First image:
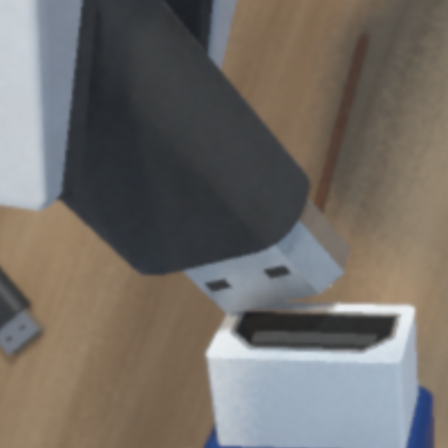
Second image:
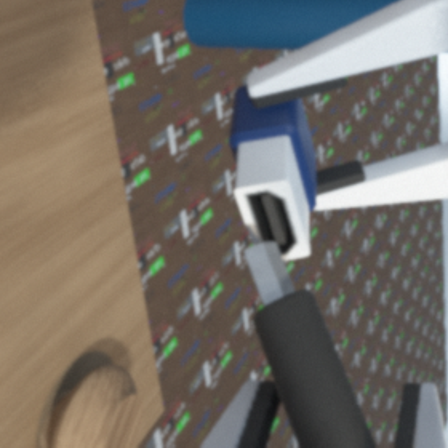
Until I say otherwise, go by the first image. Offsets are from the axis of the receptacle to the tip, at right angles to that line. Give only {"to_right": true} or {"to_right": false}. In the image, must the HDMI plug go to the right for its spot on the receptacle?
{"to_right": true}
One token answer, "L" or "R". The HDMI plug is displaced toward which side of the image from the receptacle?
L
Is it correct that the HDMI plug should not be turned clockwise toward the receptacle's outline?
Yes
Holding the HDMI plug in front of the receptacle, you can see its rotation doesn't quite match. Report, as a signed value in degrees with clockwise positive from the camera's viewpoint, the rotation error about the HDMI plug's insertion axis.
+4 degrees
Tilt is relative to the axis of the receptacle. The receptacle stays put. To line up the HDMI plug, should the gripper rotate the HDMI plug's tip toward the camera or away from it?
Rotate the tip 9° toward the camera.
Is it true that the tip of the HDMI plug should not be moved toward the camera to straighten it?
No
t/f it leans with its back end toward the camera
true
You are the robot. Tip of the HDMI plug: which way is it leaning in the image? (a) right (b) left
a
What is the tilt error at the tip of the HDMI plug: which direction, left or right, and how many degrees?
Right, 27°
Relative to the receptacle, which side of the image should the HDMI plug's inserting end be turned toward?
Left
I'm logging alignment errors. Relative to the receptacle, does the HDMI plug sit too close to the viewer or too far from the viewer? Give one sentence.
It sits too far from the viewer.
